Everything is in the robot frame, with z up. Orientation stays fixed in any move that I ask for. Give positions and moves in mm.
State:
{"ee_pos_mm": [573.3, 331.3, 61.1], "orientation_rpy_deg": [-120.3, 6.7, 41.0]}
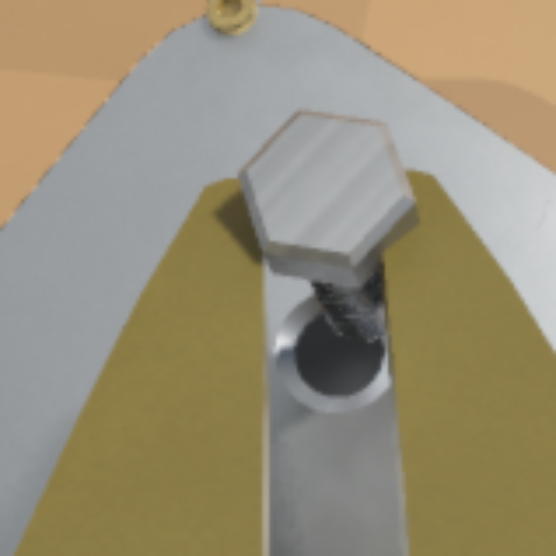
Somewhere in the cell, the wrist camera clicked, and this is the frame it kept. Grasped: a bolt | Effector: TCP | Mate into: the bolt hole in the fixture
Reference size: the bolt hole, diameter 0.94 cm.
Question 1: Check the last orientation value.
[-120.3, 6.7, 41.0]

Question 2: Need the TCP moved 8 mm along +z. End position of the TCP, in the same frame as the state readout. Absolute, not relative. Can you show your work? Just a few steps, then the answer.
Now at [573.3, 331.3, 61.1]
Move by [0.0, 0.0, 8.0]
x: 573.3 + 0.0 = 573.3
y: 331.3 + 0.0 = 331.3
z: 61.1 + 8.0 = 69.1
Answer: [573.3, 331.3, 69.1]
